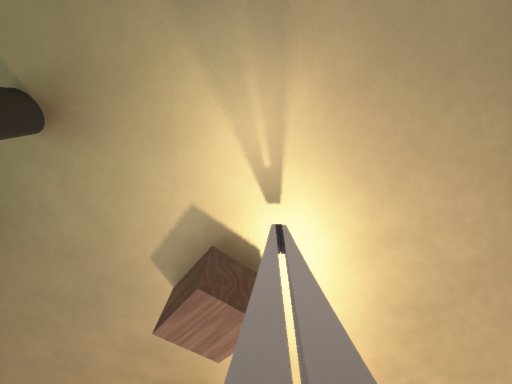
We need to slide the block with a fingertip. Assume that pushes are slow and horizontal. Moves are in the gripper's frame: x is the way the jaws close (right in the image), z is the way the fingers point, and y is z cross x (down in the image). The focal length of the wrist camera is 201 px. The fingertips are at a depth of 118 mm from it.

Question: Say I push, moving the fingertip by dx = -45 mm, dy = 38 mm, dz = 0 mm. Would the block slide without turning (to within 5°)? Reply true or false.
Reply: false

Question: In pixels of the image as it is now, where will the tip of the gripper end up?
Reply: (208, 273)

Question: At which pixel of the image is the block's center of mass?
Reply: (215, 304)
